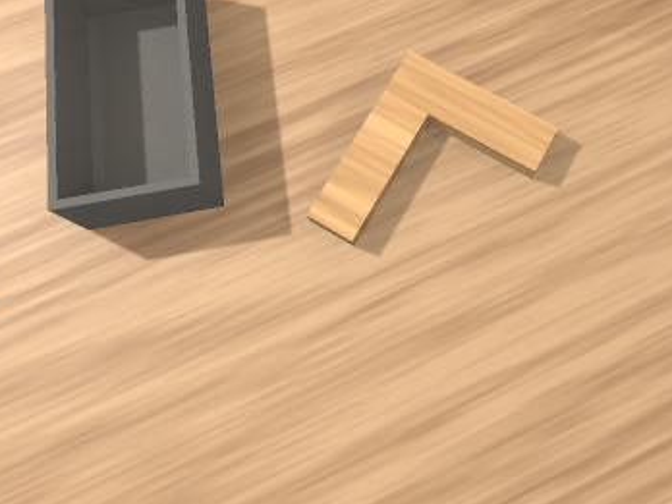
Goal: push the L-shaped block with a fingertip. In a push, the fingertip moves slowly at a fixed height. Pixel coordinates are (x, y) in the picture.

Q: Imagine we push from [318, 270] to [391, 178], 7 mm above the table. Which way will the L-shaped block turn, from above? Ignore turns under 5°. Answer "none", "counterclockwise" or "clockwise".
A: none
